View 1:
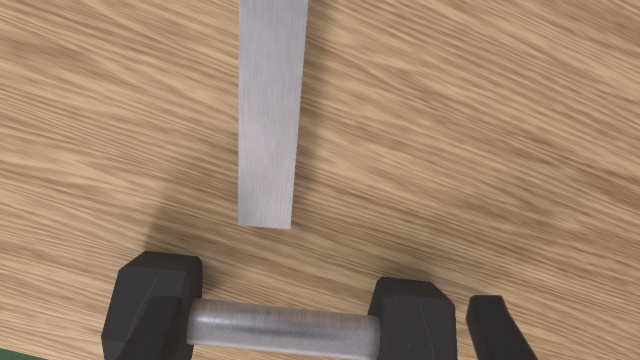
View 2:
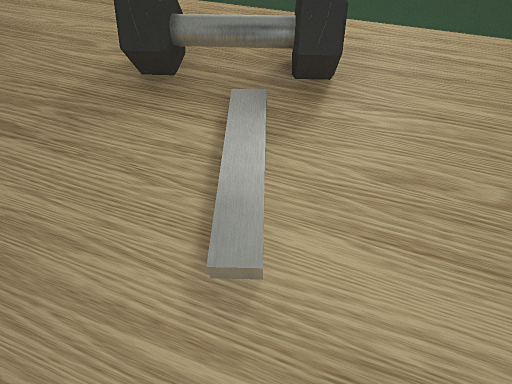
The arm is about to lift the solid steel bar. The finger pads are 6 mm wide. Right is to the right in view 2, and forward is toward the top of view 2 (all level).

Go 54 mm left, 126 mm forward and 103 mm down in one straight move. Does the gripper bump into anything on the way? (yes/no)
yes
